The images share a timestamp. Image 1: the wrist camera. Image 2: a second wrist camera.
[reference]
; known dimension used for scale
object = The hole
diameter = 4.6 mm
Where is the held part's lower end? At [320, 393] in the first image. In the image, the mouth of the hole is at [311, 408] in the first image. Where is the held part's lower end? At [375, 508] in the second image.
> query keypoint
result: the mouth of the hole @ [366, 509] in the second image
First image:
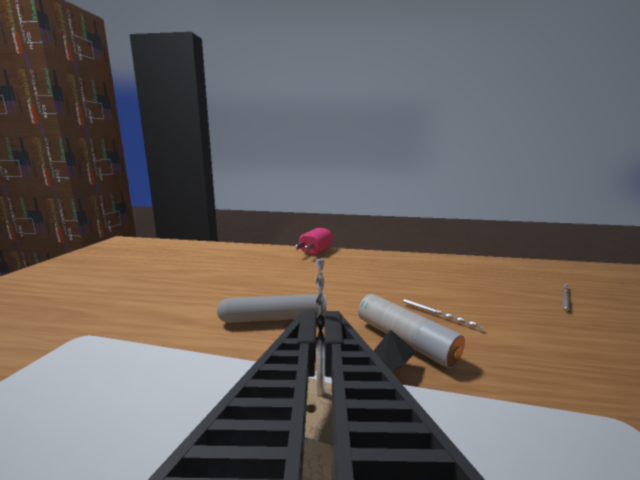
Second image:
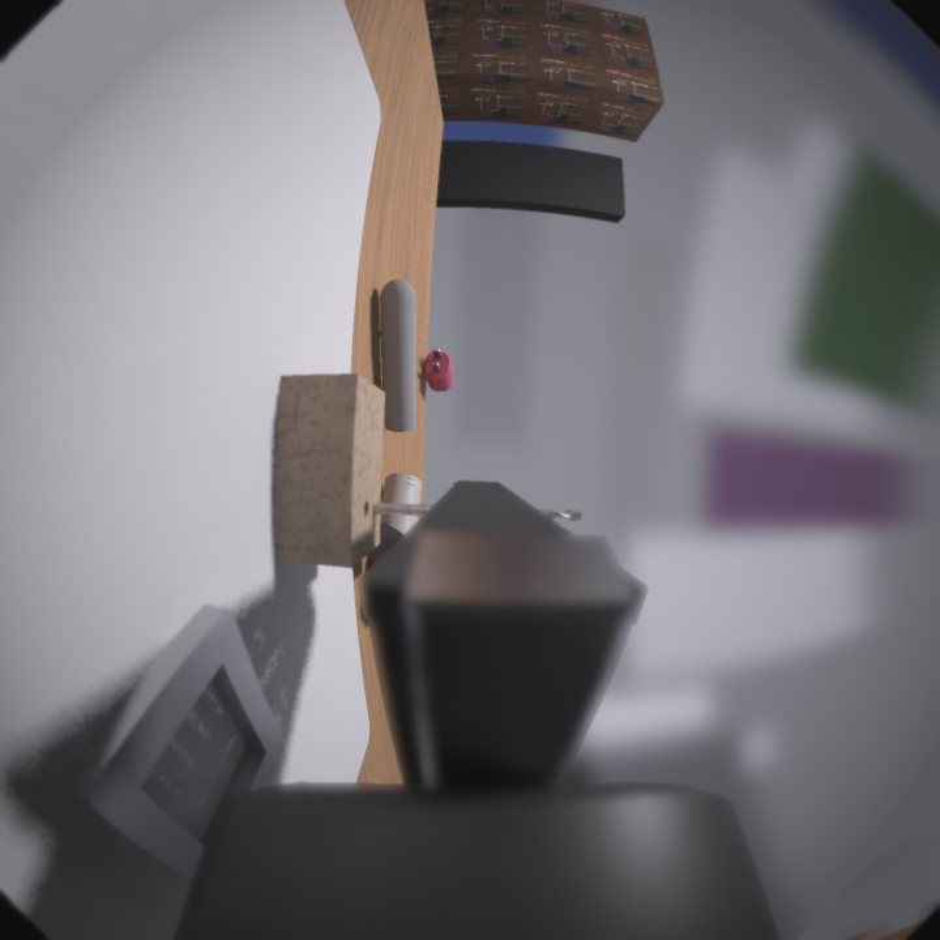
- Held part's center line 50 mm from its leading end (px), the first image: [320, 287]
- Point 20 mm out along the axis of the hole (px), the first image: [311, 366]
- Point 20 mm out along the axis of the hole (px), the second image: [437, 513]
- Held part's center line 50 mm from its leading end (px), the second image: [542, 514]
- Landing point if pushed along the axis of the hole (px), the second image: [374, 508]
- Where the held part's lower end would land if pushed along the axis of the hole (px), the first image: [320, 393]
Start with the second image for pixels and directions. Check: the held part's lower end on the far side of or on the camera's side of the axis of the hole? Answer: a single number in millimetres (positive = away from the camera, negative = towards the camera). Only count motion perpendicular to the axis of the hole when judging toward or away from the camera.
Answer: 9.1
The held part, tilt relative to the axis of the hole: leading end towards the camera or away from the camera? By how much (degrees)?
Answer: Away, 1°
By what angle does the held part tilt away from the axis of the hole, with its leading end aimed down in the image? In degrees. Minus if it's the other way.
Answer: 1
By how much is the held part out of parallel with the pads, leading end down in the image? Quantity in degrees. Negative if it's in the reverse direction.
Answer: 1
